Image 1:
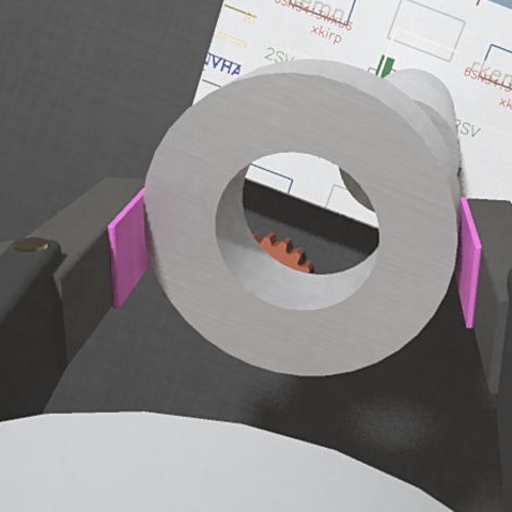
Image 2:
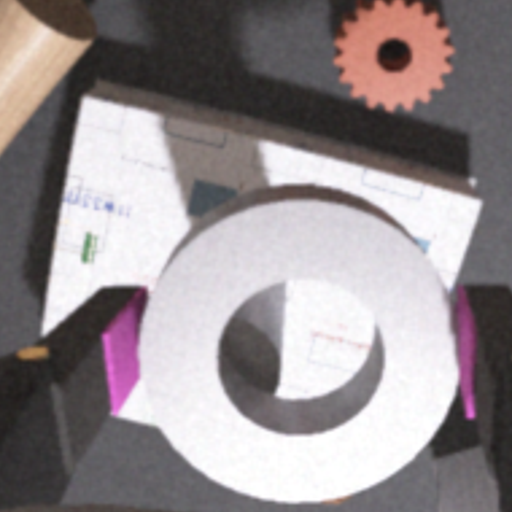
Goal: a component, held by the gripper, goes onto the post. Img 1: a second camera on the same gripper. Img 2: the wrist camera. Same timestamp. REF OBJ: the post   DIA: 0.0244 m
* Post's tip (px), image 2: [223, 370]
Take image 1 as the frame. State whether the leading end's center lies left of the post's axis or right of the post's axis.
Left
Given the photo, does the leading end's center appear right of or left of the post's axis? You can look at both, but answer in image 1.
Left
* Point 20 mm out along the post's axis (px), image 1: [392, 180]
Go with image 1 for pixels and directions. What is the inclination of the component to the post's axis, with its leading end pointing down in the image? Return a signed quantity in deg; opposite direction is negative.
-4
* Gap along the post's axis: 3 mm
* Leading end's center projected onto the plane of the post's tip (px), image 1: [317, 201]
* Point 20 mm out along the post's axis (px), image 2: [213, 419]
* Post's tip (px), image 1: [398, 158]
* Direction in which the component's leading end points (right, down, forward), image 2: [-0.13, -0.34, 0.93]
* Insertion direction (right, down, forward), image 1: [0.07, -0.27, 0.96]
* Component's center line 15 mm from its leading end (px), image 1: [299, 229]
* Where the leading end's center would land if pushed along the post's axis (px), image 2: [297, 323]
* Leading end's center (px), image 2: [297, 328]
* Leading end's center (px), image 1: [315, 204]
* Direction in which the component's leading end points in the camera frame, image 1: [0.13, -0.33, 0.93]
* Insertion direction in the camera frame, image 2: [-0.08, -0.40, 0.91]
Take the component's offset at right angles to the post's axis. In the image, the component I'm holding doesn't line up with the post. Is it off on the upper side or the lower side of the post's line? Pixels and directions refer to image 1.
lower
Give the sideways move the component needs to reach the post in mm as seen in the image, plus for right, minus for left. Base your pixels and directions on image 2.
-14 mm
